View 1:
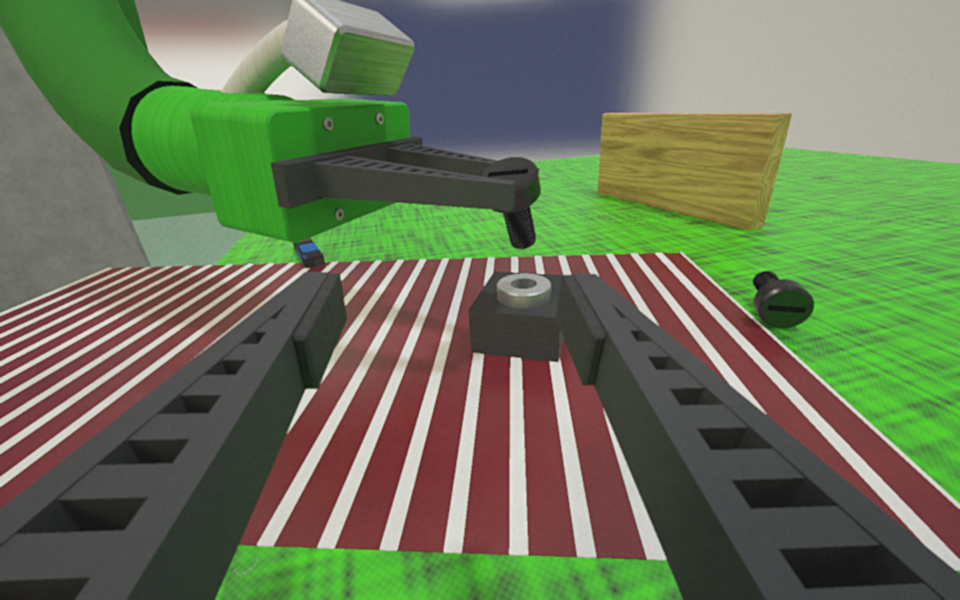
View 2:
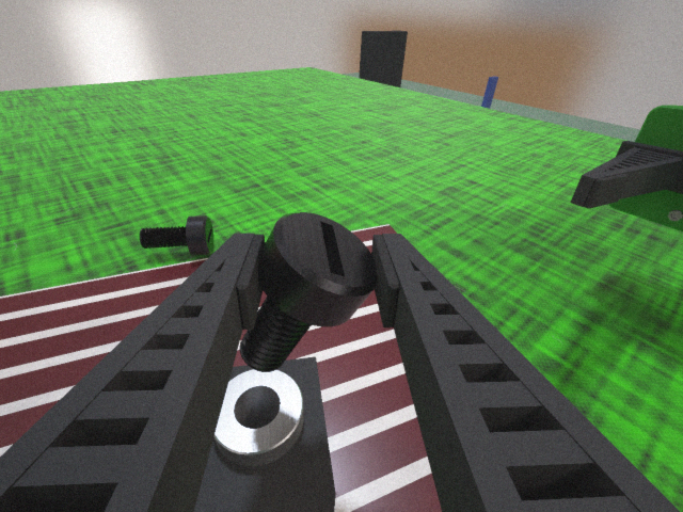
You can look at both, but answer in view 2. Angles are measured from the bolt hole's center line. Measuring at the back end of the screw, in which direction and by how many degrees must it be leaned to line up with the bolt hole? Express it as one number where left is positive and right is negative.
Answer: +25.6°
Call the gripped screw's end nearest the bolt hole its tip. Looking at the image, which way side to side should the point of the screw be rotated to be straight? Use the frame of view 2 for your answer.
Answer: Right
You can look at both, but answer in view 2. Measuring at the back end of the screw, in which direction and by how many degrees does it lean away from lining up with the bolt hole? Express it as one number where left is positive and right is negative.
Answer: -25.6°
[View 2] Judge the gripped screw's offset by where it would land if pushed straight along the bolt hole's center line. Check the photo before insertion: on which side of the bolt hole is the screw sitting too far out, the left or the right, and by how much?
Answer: The right, 3.5 mm
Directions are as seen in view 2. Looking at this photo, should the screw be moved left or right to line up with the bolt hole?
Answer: It should be moved left.
